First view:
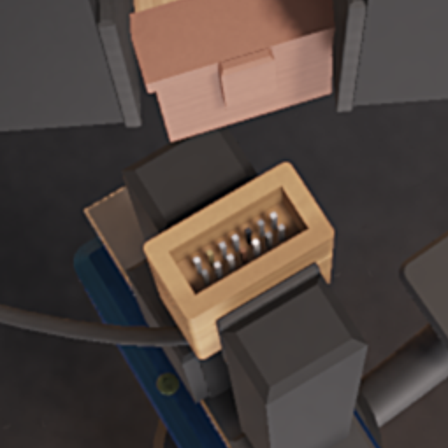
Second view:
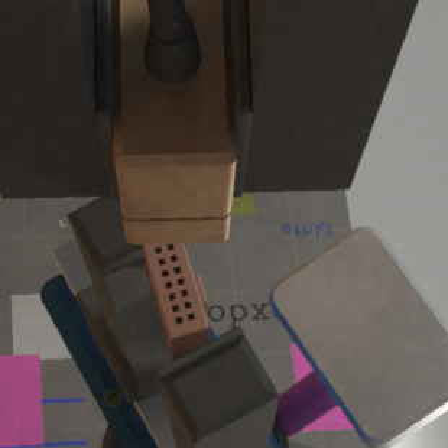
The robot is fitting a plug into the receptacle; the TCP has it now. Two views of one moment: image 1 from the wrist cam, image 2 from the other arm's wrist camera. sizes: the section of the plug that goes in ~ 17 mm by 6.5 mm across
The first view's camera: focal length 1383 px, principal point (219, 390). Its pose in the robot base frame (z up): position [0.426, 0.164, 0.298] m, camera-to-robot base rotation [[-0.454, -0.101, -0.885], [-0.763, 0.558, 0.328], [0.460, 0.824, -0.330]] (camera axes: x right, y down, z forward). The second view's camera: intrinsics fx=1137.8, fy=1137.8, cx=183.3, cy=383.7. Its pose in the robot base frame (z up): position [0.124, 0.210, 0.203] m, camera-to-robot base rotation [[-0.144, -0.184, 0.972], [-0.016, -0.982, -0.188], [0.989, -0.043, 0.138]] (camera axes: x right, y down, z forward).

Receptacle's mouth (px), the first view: (238, 240)
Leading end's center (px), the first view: (241, 89)
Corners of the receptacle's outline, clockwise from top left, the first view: (168, 251), (281, 185), (309, 228), (195, 295)
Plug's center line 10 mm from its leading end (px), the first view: (236, 49)
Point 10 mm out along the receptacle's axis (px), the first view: (235, 215)
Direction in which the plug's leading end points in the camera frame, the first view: [0.06, 0.17, 0.98]
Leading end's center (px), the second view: (174, 283)
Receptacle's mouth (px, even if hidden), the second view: (175, 154)
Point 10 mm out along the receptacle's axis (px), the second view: (175, 185)
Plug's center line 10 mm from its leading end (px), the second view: (176, 299)
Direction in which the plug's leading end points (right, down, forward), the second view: [-0.03, -0.18, -0.98]
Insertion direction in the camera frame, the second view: [0.00, -0.21, -0.98]
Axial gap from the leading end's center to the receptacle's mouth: 4.37 cm
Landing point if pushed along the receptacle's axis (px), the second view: (170, 175)
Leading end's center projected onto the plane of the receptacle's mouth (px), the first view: (254, 226)
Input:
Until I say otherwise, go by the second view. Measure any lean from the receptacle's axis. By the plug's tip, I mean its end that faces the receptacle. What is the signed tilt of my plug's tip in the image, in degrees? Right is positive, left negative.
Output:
-1.5°
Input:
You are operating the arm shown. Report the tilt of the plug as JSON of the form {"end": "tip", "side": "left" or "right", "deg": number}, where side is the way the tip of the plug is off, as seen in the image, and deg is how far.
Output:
{"end": "tip", "side": "left", "deg": 1.5}
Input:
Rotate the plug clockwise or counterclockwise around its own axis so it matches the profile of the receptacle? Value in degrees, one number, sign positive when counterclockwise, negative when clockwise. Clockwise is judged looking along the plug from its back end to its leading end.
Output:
+14.4
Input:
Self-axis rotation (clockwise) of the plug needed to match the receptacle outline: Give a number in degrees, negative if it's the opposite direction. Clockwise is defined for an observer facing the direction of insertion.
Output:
-14.4
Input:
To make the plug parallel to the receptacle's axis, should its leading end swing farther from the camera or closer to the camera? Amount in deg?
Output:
1.6° farther
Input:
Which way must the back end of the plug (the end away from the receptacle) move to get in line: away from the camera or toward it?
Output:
Toward it
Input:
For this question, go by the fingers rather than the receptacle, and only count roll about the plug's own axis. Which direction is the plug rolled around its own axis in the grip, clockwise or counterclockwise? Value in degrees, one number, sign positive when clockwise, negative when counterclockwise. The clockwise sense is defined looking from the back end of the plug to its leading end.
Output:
-12.9
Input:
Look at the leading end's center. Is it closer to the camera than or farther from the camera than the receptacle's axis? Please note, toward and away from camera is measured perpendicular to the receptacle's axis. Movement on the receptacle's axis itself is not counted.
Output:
Closer
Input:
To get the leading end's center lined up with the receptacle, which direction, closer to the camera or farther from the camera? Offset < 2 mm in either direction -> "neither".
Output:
Farther
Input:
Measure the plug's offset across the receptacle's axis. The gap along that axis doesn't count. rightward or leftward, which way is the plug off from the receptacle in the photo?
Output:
leftward
